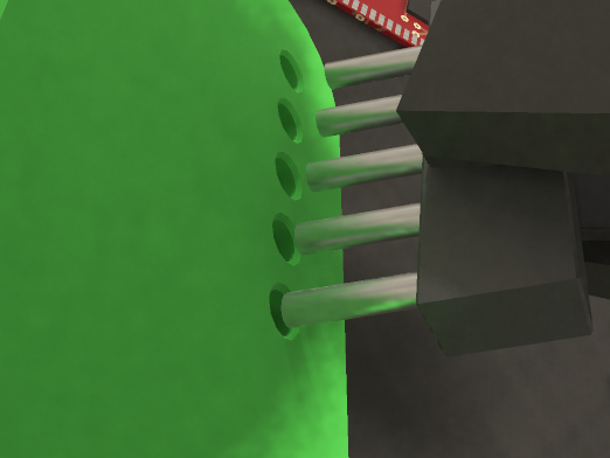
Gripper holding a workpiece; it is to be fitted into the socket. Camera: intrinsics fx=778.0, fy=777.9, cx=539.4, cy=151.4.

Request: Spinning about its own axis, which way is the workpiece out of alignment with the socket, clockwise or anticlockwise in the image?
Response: It's out clockwise.
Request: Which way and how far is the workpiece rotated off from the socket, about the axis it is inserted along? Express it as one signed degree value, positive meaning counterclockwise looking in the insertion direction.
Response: -4°
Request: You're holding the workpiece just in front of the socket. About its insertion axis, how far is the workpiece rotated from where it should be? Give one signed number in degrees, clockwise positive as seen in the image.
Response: +4°
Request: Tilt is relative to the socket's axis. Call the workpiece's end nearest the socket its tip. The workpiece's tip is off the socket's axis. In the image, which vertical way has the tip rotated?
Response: Up
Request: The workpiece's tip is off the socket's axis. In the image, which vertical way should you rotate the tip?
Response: Down
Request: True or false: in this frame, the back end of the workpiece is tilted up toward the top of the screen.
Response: False
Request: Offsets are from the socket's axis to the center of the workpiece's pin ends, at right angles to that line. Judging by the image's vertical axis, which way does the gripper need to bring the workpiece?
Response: Up
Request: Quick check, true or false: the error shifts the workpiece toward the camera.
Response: False
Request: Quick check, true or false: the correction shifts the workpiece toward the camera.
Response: True
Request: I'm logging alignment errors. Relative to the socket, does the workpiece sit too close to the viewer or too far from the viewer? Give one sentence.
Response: It sits too far from the viewer.
